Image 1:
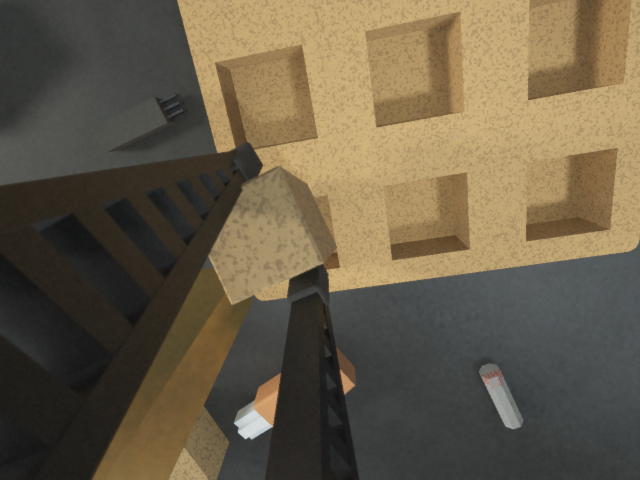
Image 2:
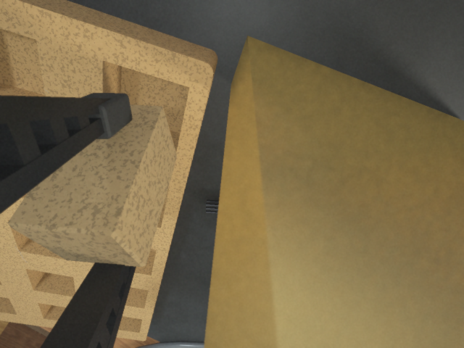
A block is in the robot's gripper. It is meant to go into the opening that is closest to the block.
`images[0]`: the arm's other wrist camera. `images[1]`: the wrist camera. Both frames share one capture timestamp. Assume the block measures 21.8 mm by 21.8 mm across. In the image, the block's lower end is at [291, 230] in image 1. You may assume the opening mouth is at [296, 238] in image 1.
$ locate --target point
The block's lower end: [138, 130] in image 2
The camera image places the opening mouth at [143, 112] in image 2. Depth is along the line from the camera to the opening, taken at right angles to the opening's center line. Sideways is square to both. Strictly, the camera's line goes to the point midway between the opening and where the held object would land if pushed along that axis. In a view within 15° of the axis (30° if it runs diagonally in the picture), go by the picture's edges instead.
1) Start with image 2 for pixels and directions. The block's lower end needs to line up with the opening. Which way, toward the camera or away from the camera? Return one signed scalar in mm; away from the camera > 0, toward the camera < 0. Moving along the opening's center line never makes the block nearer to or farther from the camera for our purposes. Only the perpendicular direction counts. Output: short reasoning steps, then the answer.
Image 2: tip at [138, 130], opening at [143, 112]
Image 1: tip at [291, 230], opening at [296, 238]
Let g be the gap along the axis, d the offset away from image 2's camera, and s the offset to the right in image 2
s ≈ 1.8 mm
In image 2 it looks 5.7 mm out along the axis: 0.52 g + 0.85 d - 0.02 s = 5.7
In image 1 it looks -1.9 mm out along the axis: 0.34 g - 0.94 d + 0.09 s = -1.9
Solving: g = 4.7 mm, d = 3.9 mm
Answer: -3.9
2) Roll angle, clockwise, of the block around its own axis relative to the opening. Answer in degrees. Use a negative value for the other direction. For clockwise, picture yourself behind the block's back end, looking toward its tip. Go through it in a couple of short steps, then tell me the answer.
Across its tip, its midline runs from [107, 129] to [169, 132]
Matched to the opening, that would run from [104, 122] to [169, 138]
So it's rolled about 17° counterclockwise
Answer: -17
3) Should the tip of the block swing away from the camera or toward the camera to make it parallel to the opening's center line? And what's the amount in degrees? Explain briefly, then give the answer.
If it were straight, the block would be seen about 35° from end-on
It's seen about 50° from end-on
Its back end leans 50 - 35 = 15° away from the camera, so its tip points toward the camera
Answer: away, 15°
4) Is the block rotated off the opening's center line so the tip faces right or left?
left
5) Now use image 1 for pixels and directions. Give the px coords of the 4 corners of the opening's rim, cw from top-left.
[250, 207], [327, 194], [340, 267], [267, 278]
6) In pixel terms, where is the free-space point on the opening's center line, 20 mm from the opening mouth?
[288, 261]
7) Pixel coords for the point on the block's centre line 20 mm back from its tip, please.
[276, 233]
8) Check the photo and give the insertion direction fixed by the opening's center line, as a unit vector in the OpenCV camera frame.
[0.05, -0.32, 0.94]
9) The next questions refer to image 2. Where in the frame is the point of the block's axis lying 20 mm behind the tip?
[115, 181]
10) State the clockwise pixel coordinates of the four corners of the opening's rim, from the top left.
[102, 60], [189, 87], [175, 154], [103, 134]
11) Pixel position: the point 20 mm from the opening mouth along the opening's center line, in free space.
[119, 144]
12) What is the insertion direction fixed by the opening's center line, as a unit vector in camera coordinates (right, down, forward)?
[0.03, -0.61, 0.79]
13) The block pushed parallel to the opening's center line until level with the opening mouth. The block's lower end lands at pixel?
[142, 124]
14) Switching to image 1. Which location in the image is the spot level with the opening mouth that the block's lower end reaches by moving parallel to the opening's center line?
[293, 226]
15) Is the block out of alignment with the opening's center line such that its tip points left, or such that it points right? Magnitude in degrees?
right, 9°
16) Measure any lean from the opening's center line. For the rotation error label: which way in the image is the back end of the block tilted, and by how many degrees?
Left, 9°
